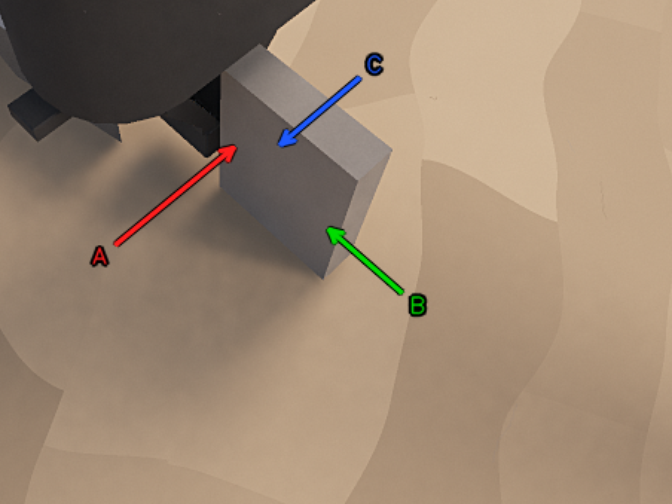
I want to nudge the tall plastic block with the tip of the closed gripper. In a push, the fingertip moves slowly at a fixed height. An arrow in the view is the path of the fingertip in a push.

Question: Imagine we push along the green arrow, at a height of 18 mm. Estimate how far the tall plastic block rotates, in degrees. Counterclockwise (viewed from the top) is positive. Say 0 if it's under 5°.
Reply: 0
